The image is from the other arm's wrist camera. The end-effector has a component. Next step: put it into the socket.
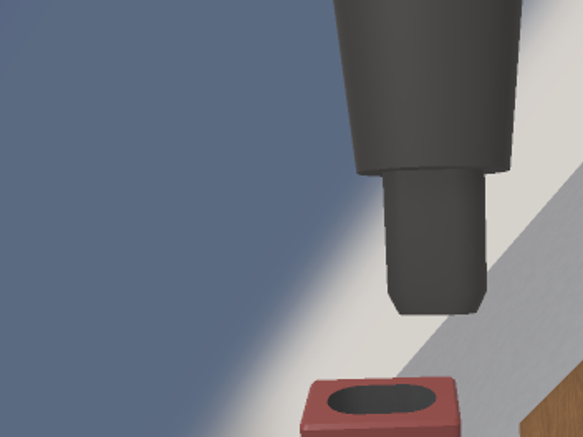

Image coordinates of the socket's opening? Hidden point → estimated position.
(382, 398)
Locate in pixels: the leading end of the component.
(437, 313)
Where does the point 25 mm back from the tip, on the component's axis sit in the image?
(428, 21)
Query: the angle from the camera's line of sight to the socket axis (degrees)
65°
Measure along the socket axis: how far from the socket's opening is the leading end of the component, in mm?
8.4 mm
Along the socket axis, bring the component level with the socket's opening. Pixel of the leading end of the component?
(439, 395)
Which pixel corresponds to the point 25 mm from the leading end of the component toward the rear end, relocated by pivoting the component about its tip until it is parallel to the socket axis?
(431, 11)
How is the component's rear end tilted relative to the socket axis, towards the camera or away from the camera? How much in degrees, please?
Away, 14°
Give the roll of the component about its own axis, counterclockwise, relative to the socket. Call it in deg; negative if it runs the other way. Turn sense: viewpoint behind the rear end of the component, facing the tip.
-9
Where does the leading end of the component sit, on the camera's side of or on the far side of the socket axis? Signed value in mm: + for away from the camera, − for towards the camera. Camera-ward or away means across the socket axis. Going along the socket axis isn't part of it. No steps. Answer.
0.2
